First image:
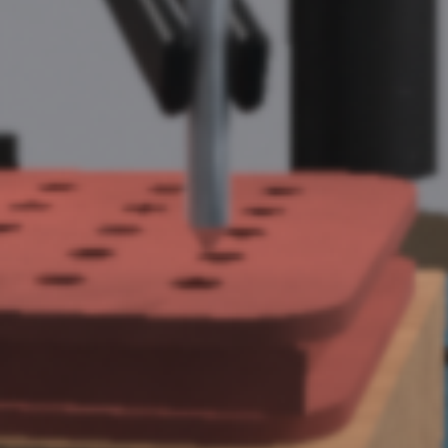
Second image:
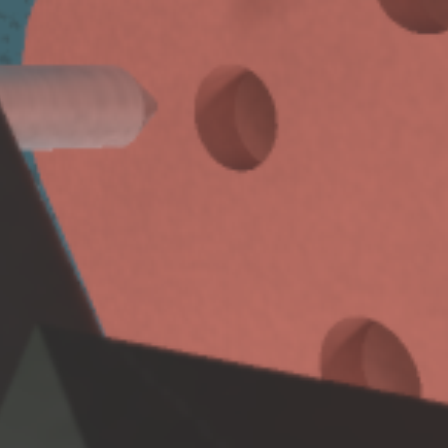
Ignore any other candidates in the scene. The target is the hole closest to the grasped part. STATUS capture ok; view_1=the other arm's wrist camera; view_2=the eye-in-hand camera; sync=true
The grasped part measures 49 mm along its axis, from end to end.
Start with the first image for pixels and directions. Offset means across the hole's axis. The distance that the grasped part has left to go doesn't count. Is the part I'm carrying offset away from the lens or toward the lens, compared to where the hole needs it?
It's offset toward the lens.
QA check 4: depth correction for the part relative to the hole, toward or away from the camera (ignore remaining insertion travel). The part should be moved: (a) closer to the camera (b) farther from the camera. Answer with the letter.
b
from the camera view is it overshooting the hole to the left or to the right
to the right
